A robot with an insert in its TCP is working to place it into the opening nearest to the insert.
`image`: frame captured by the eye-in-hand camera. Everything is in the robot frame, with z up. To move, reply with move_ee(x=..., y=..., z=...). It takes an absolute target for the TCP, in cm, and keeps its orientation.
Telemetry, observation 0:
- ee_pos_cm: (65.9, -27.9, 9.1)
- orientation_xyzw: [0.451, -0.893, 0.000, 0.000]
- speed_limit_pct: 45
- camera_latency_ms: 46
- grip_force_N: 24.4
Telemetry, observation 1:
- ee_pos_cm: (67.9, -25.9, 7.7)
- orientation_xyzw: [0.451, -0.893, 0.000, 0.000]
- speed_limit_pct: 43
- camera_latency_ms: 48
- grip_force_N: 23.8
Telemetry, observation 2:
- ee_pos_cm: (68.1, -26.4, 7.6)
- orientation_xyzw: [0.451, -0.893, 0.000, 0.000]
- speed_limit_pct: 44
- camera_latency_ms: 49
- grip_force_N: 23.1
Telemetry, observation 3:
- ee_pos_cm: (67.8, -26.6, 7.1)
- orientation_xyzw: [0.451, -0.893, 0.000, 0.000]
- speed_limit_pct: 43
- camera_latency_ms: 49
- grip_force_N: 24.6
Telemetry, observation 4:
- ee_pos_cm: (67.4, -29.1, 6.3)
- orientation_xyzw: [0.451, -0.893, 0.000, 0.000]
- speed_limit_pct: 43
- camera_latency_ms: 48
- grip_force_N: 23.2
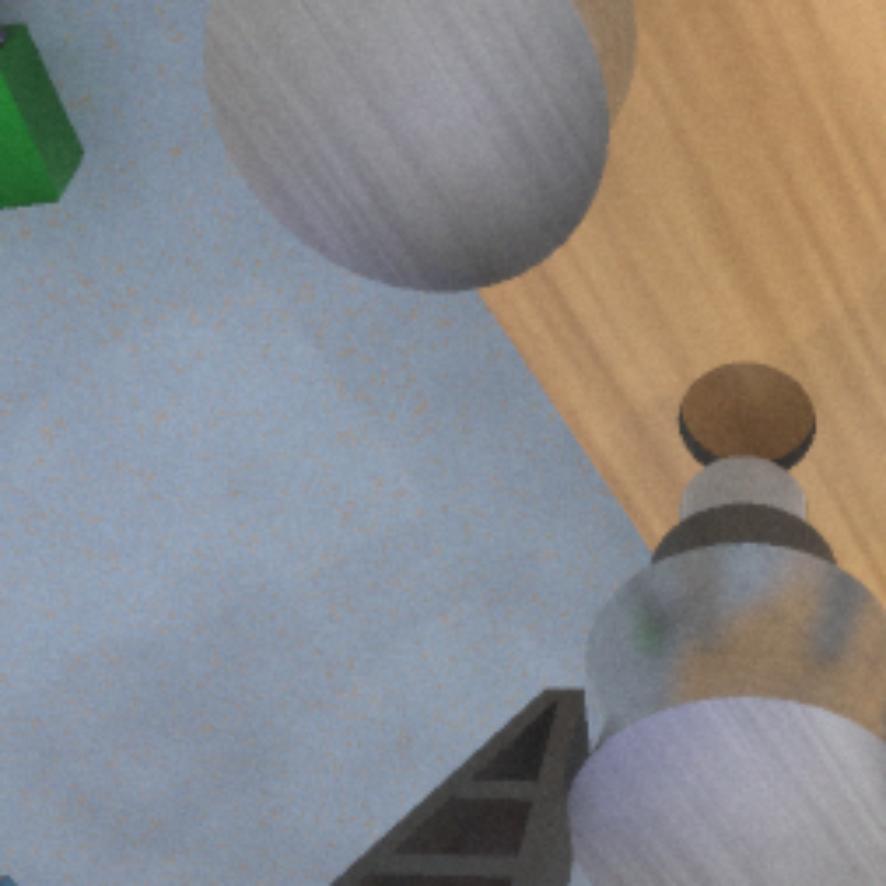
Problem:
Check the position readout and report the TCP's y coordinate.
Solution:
-29.1

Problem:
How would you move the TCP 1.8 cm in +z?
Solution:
move_ee(x=67.4, y=-29.1, z=8.1)
